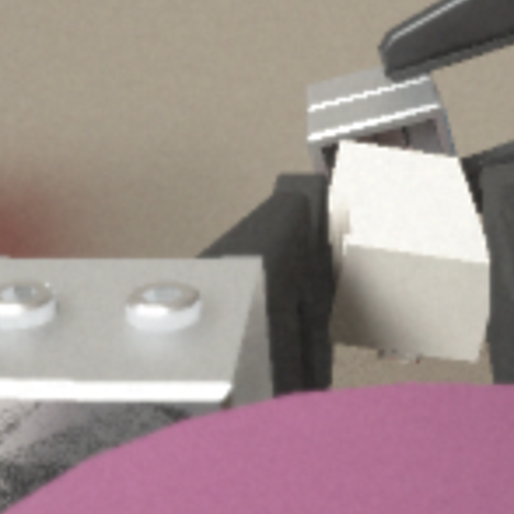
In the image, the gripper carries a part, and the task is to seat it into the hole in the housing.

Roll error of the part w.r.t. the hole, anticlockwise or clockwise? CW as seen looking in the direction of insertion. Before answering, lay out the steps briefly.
Across its tip, its midline runs from [332, 180] to [447, 198]
Matched to the hole, that would run from [332, 204] to [447, 175]
So it's rolled about 25° clockwise
Final answer: clockwise

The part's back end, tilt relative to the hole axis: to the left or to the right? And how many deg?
0°

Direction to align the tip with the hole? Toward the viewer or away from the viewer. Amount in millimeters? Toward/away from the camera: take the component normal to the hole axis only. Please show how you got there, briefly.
Tip at [390, 189], hole at [388, 174]
Gap along the axis ≈ 11.1 mm
Pushed straight in, it lands at [384, 160]
Its miss has a component of 13.8 px toward the viewer
Scale that way ≈ 7.34 px/mm
Offset = 13.8 / 7.34 = 1.9 mm
Final answer: 1.9 mm away

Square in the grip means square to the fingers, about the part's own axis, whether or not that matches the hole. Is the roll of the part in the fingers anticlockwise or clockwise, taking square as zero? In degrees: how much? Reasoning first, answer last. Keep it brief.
Across its tip, its midline runs from [332, 180] to [447, 198]
Square in the fingers, that would run from [331, 193] to [449, 185]
So it's rolled about 14° clockwise
Final answer: 14° clockwise

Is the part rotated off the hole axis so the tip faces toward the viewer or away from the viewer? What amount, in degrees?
4° toward
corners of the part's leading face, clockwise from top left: [340, 139], [457, 157], [438, 238], [323, 221]
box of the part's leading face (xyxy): [323, 139, 457, 238]
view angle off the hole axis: 19°
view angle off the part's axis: 24°
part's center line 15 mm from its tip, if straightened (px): [399, 235]
